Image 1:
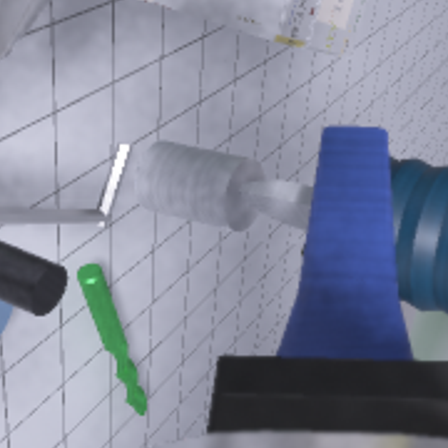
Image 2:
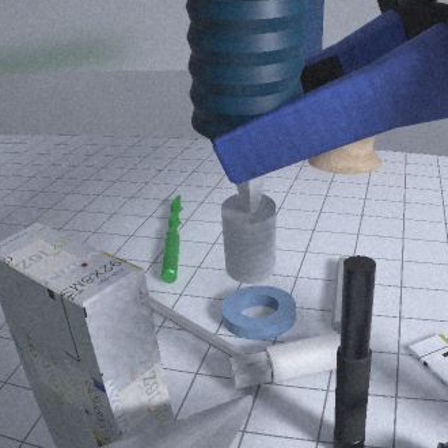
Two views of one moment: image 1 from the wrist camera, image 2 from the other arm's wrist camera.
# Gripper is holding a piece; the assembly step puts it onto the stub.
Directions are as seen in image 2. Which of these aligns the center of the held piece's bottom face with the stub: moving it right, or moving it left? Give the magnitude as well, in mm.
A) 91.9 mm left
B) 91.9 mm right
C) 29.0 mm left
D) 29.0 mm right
D

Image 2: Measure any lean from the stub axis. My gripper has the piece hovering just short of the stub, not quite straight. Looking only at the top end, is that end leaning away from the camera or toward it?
Toward the camera.

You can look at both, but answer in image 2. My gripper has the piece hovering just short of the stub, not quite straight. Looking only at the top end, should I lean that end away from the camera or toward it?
Away from the camera.

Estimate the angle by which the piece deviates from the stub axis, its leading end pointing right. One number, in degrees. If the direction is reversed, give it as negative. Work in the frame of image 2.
-1

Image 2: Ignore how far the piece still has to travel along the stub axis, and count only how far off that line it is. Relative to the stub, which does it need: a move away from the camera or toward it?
away

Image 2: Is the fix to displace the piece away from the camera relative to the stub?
Yes
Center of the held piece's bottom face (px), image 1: (157, 175)
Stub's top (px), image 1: (49, 290)
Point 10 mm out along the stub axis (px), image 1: (101, 312)
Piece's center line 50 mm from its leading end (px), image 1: (407, 231)
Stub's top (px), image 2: (359, 263)
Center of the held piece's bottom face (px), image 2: (250, 267)
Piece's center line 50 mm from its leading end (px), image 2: (246, 87)
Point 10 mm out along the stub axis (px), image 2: (361, 230)
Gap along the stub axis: 1.3 mm
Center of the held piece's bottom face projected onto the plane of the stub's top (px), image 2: (251, 271)
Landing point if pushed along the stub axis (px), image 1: (151, 173)
